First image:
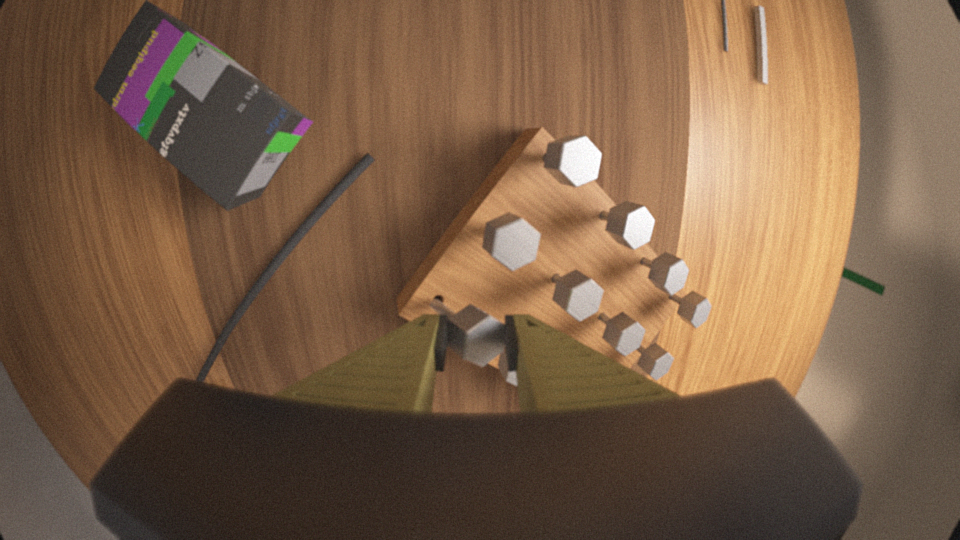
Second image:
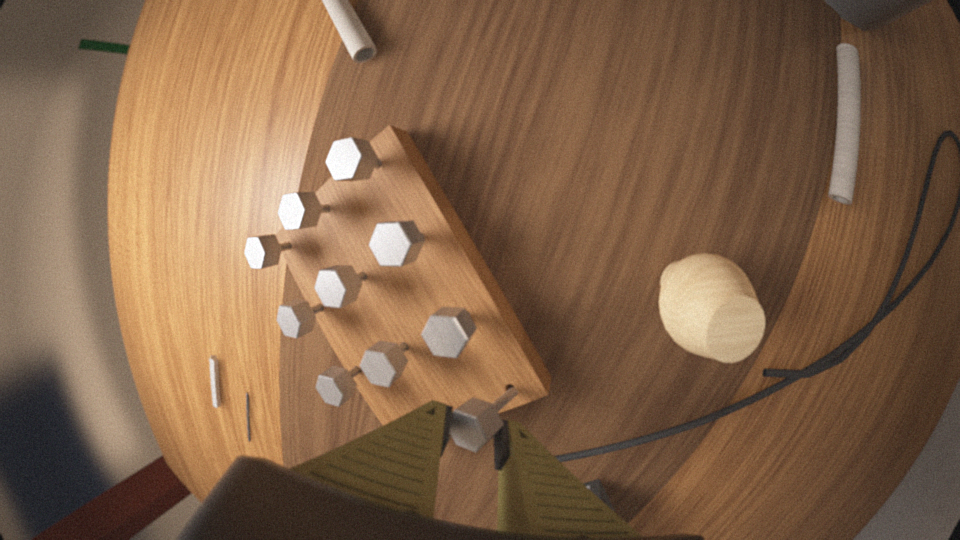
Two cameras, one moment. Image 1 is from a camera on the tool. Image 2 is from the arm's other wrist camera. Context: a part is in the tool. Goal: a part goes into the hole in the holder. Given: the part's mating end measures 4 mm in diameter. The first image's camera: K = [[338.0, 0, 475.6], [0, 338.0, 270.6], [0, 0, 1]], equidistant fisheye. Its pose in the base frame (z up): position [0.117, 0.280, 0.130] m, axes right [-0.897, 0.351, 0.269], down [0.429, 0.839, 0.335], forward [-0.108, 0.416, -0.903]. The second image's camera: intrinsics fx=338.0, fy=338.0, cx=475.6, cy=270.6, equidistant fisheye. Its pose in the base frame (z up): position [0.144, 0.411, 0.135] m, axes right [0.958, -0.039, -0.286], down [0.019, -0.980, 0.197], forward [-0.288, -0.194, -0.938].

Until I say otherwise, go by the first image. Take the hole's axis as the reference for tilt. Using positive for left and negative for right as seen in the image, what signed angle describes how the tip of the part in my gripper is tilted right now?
17°
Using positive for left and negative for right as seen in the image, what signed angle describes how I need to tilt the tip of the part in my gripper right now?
-17°
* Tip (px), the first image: [434, 304]
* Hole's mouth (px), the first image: [438, 300]
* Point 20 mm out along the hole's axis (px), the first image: [449, 325]
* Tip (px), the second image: [513, 391]
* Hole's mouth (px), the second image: [509, 388]
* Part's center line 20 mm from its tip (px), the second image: [487, 413]
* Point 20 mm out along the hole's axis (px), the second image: [498, 415]
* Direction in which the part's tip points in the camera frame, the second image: [0.55, -0.12, 0.83]
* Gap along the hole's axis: 2 mm
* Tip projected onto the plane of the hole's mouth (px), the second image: [514, 389]
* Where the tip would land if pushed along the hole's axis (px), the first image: [433, 301]
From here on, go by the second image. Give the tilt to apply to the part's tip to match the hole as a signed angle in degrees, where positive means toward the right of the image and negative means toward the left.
-17°
